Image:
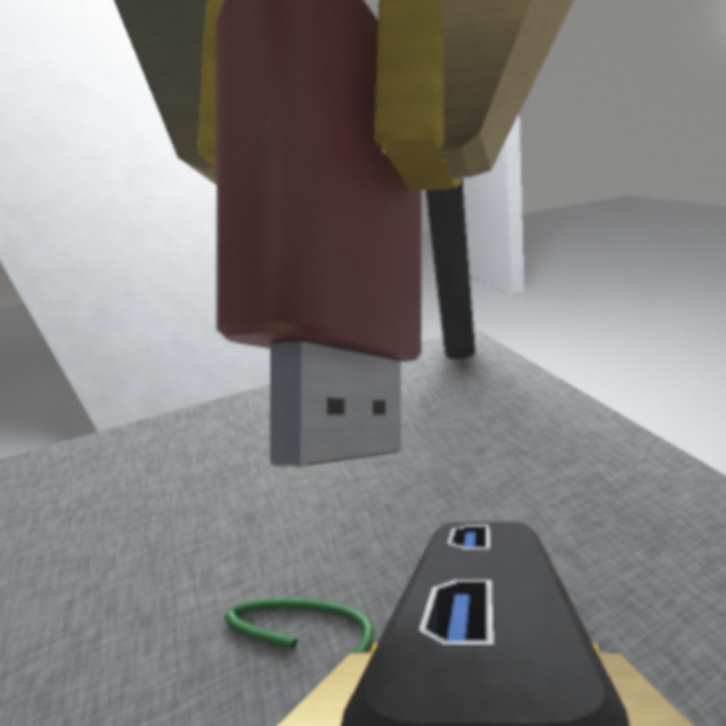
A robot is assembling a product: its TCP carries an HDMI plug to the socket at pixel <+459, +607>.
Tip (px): (336, 458)
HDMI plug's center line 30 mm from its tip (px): (336, 103)
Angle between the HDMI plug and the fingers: 3 degrees
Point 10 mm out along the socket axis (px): (459, 495)

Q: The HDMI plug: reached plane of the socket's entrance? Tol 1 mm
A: No
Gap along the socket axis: 14 mm
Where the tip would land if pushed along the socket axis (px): (334, 621)
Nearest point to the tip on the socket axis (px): (459, 456)

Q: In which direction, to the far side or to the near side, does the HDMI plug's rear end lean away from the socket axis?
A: Near side

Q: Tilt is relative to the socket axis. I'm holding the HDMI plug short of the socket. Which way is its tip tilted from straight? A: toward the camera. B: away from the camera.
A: B

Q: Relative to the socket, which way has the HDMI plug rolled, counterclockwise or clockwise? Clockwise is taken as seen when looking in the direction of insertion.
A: Clockwise

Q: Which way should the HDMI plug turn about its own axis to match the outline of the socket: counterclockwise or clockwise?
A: Counterclockwise

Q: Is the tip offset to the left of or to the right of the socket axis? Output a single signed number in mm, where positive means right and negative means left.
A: -11

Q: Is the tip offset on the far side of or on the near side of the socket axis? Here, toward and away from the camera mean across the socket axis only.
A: Near side

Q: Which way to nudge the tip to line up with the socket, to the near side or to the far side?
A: Far side
